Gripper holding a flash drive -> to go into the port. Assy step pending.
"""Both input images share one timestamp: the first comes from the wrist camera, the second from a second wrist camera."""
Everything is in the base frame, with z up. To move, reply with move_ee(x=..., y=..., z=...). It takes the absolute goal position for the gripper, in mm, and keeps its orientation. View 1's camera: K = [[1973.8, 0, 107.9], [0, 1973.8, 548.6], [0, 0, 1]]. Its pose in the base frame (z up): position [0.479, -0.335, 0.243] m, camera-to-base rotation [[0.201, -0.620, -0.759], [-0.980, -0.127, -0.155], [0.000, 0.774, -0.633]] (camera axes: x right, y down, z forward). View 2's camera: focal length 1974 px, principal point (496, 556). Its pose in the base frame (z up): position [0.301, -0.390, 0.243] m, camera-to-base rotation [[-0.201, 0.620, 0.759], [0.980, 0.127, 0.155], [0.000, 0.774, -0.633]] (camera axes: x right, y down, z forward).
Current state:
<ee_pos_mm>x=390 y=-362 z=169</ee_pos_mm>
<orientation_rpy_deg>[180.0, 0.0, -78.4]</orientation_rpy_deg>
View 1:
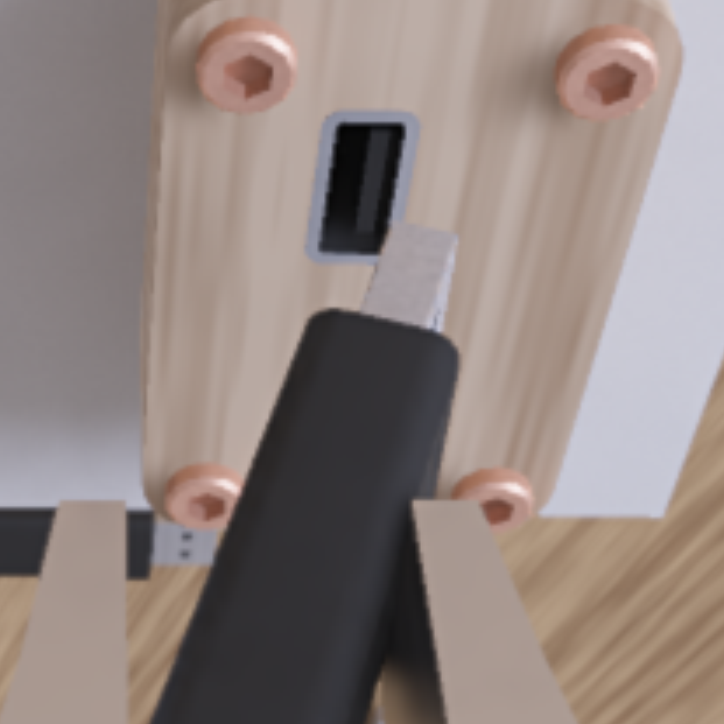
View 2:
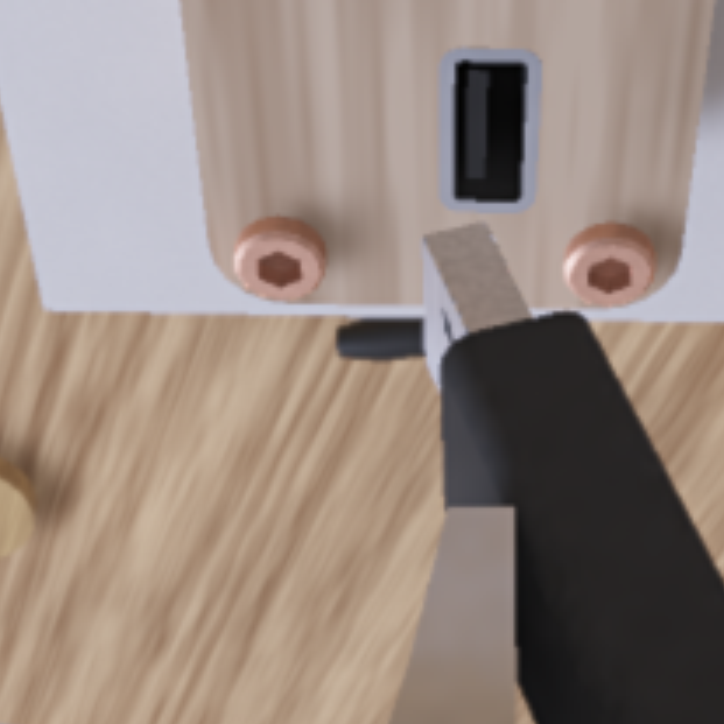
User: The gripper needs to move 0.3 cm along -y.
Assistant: move_ee(x=390, y=-365, z=169)
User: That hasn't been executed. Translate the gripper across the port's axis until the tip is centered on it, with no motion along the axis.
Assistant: move_ee(x=387, y=-360, z=169)
